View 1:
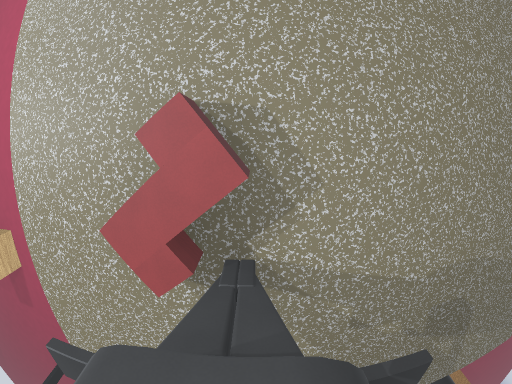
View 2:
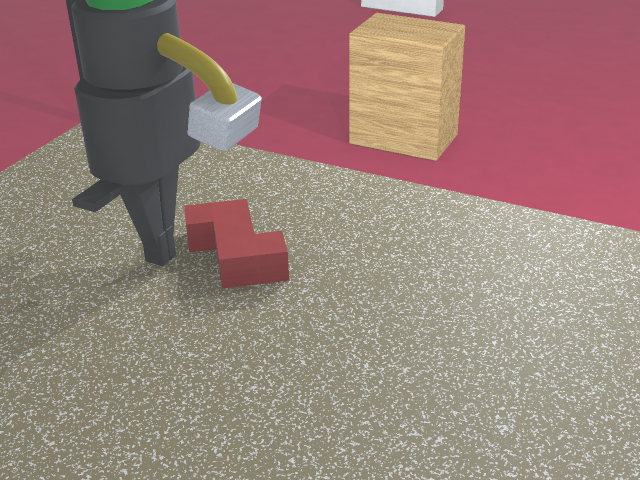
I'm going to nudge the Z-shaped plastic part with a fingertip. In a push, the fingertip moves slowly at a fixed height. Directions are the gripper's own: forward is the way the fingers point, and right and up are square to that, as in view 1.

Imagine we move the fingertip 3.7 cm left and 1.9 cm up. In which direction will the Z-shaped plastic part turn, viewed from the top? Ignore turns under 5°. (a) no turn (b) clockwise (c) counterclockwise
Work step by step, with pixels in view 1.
The push goes from (240, 271) to (175, 240).
In view 1, it goes mostly left.
The center of mass is at (171, 201). Projected to the push's height, it's at (175, 198).
The push's line passes below the center of mass.
Pushing left, below the center of mass, turns it clockwise.
Answer: b

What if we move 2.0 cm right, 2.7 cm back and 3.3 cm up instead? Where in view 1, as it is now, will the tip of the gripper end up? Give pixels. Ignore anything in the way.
(282, 238)

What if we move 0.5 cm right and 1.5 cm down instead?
(250, 292)
